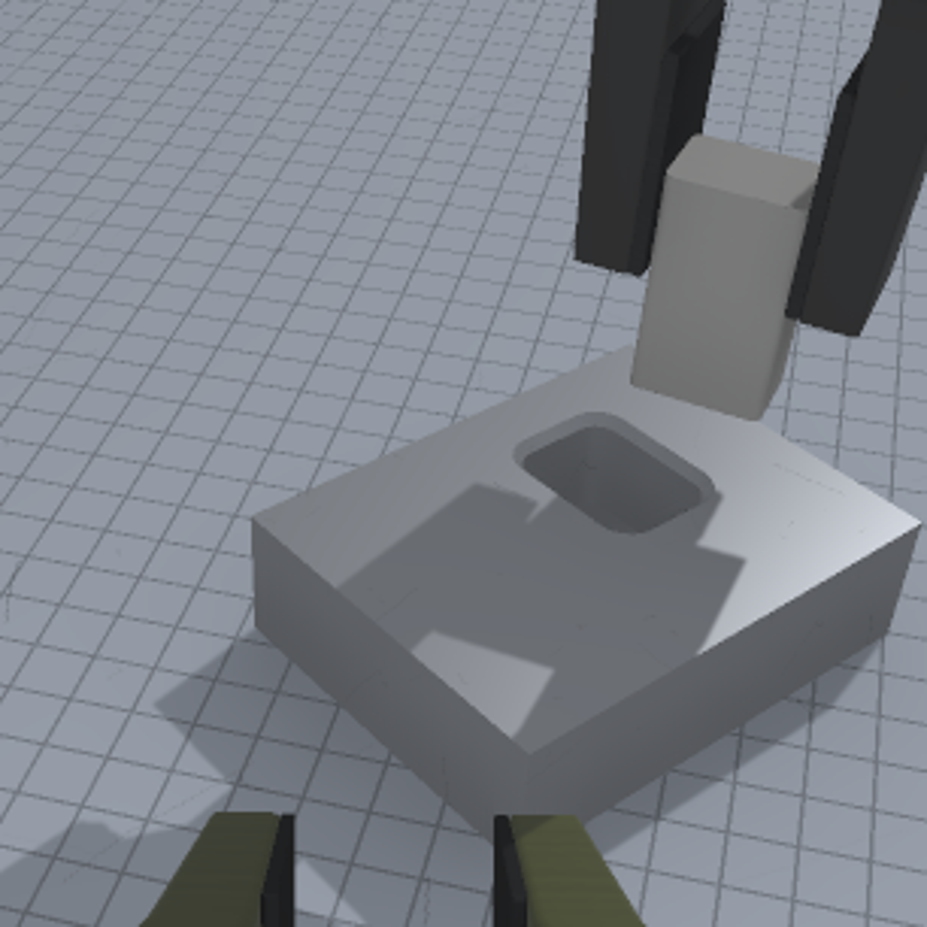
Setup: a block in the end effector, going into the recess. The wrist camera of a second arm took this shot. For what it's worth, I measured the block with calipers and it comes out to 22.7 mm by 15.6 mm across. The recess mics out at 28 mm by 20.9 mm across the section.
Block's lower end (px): x=706, y=380
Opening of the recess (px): x=612, y=470
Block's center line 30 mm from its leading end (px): x=741, y=218
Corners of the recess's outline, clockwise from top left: x=512, y=453, x=599, y=412, x=714, y=487, x=626, y=533
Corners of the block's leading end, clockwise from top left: x=657, y=338, x=785, y=375, x=758, y=424, x=626, y=384
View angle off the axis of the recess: 54 degrees
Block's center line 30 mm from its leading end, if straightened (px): x=736, y=216
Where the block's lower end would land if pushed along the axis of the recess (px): x=692, y=457

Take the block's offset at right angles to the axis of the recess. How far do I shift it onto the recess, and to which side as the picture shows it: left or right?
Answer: 13 mm to the left

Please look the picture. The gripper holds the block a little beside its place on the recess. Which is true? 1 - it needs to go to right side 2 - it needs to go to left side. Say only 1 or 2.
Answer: 2

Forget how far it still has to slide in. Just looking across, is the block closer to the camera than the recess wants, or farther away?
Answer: farther away

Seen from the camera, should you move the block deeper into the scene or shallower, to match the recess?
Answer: Shallower

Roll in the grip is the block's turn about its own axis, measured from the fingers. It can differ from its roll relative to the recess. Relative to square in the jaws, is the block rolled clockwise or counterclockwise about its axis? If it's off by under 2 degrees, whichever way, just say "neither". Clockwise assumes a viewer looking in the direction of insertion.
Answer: neither

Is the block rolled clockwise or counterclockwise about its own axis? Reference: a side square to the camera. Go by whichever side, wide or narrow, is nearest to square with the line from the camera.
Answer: Clockwise

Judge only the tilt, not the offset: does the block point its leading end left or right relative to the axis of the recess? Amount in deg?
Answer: Left, 1 degree

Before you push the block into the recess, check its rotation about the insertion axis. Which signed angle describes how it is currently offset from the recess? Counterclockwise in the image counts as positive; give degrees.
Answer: +26°

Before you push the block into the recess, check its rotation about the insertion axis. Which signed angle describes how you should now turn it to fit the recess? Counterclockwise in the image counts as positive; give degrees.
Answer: -26°

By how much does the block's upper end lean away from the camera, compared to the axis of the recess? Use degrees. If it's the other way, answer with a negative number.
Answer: -1

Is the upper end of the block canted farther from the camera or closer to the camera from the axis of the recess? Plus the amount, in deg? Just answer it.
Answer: Closer, 1 degree
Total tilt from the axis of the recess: 2 degrees
